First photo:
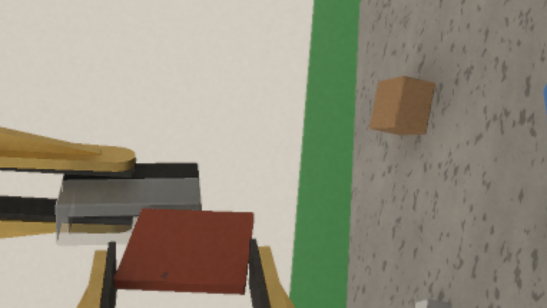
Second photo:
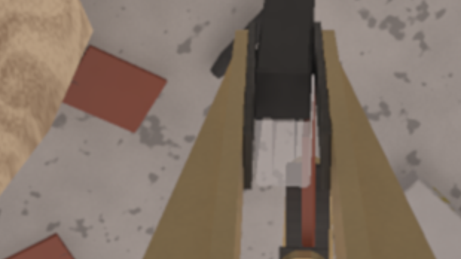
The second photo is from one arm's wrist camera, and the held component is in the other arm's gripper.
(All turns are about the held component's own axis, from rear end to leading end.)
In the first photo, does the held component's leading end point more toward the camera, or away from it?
Away
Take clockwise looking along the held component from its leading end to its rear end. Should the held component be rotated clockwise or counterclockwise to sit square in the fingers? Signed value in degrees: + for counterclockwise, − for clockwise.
-0.1
